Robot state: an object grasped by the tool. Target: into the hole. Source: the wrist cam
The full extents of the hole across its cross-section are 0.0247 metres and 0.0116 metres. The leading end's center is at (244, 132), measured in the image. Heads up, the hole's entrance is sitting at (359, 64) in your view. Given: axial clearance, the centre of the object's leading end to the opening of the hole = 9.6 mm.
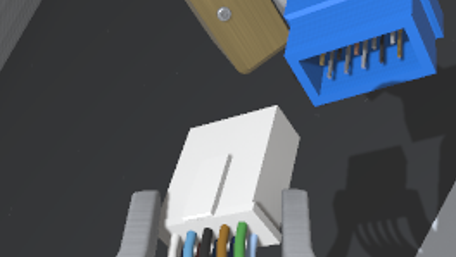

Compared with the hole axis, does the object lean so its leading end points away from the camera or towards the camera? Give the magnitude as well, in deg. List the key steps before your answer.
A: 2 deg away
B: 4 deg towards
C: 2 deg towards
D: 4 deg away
Leading end at (244, 132)
20 mm back along its center line: (224, 198)
If it were straight, that would be at (228, 198)
The difference has a component of 1.6 px away from the camera
At about 2.86 px/mm, that's 1.6 / 2.86 = 0.6 mm
Its tail end leans asin(0.6 / 20) = 2° that way, so its leading end points towards the camera
=> C

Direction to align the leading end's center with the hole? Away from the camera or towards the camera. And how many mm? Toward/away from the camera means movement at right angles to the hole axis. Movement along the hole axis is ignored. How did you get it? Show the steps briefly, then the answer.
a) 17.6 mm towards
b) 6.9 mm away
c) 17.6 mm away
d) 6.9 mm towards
Leading end at (244, 132), hole at (359, 64)
Gap along the axis ≈ 9.6 mm
Pushed straight in, it lands at (251, 104)
Its miss has a component of 56.7 px away from the camera
Scale that way ≈ 3.23 px/mm
Offset = 56.7 / 3.23 = 17.6 mm
=> a

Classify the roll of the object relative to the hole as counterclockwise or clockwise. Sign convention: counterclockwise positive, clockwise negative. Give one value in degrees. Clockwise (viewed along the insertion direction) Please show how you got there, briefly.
Across its leading end, its midline runs from (203, 142) to (289, 120)
Matched to the hole, that would run from (202, 142) to (289, 121)
So it's rolled about 1° counterclockwise
=> 1

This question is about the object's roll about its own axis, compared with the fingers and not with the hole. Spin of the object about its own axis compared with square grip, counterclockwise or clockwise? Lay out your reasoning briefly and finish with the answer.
Across its leading end, its midline runs from (203, 142) to (289, 120)
Square in the fingers, that would run from (194, 125) to (295, 139)
So it's rolled about 29° counterclockwise
=> counterclockwise

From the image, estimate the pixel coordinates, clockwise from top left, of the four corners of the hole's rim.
(298, 61), (404, 27), (422, 68), (319, 97)

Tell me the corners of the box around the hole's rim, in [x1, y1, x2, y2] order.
[298, 27, 422, 97]

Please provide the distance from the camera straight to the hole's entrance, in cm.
15.5 cm

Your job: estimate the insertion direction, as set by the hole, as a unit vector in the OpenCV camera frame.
[0.15, -0.75, 0.65]

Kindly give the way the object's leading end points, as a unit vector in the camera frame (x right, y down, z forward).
[0.20, -0.76, 0.63]

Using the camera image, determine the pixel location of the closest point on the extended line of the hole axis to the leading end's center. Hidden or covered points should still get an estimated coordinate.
(356, 93)
